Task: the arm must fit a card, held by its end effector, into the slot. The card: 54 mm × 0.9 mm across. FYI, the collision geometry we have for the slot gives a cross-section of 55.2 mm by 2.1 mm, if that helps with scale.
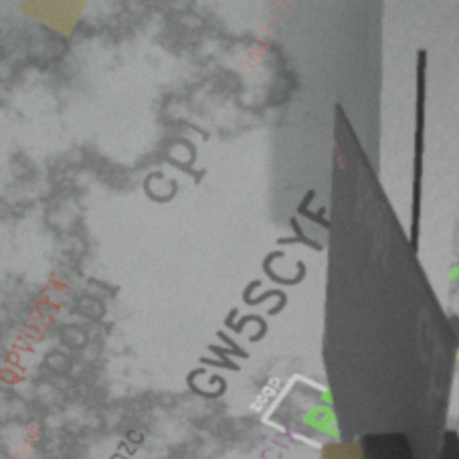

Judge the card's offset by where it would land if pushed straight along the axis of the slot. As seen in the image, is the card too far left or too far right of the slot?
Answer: Too far left
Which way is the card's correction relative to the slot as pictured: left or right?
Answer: Right
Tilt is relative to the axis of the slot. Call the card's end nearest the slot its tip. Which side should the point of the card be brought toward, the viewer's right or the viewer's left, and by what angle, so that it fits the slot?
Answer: The viewer's right, 5°
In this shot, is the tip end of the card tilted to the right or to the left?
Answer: It's tilted to the left.
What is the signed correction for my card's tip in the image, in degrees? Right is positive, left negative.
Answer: 5°
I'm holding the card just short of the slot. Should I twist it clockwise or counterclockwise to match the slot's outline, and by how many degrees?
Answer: Counterclockwise, 2 degrees.
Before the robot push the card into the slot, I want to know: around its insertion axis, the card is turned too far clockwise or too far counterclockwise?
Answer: Too far clockwise
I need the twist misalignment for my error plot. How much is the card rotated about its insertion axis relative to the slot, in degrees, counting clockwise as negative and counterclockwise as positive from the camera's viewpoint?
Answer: -2°
